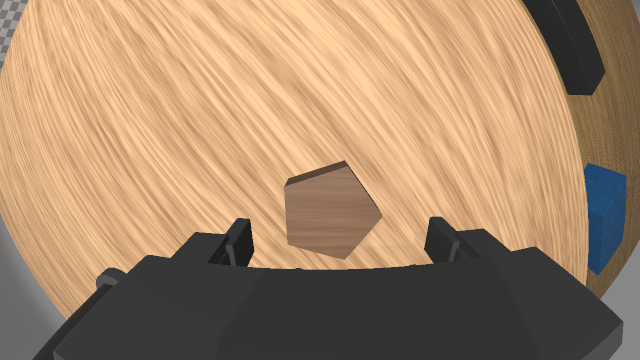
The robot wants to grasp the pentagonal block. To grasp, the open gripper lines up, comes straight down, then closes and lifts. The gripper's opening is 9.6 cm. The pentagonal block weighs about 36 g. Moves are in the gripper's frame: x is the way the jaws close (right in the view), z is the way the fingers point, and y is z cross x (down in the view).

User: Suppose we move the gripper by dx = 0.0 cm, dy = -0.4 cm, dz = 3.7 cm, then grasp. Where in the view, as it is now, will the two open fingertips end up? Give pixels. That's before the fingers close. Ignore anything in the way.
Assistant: [266, 205] and [407, 204]

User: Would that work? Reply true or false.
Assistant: true

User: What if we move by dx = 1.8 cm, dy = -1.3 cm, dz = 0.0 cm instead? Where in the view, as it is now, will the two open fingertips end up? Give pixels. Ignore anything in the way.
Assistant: [283, 215] and [457, 211]

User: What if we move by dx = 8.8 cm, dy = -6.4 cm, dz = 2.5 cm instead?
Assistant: [407, 113] and [522, 126]
